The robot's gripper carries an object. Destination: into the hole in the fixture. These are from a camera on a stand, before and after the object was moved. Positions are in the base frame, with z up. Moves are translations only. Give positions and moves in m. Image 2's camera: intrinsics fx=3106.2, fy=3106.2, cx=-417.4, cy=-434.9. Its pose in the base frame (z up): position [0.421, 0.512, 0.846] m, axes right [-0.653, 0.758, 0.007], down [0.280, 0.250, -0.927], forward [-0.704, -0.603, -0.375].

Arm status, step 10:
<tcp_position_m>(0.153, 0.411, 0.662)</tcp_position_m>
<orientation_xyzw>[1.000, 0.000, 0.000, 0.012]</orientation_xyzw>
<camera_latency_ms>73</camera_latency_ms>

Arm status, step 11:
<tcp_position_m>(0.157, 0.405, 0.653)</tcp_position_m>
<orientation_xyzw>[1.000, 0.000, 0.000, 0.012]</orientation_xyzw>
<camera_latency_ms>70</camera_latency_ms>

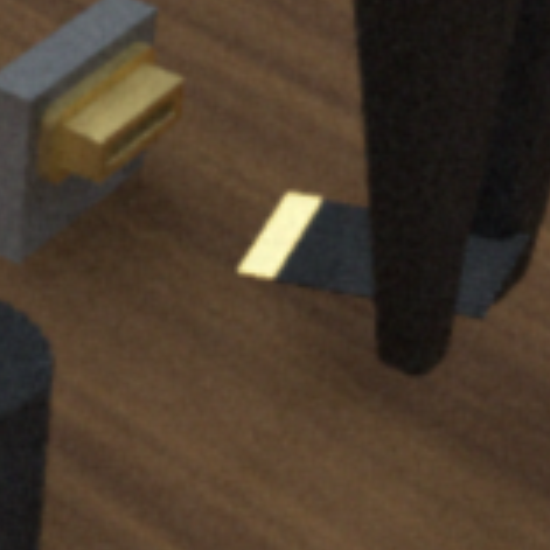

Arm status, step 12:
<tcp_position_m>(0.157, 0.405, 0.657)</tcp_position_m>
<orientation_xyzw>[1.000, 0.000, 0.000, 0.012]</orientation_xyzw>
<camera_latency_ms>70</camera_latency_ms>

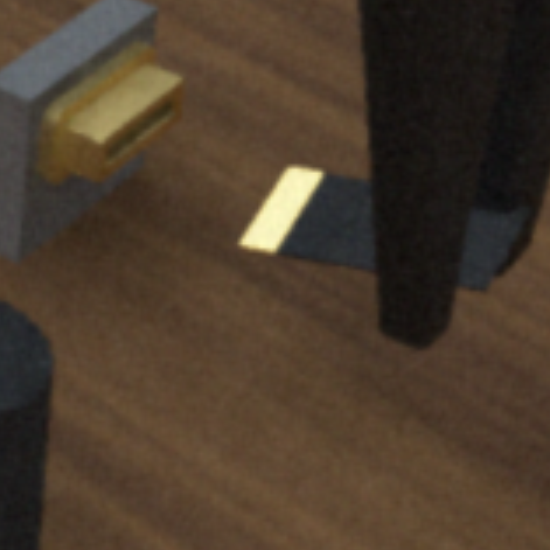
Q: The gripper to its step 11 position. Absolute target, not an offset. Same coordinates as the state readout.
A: (0.157, 0.405, 0.653)
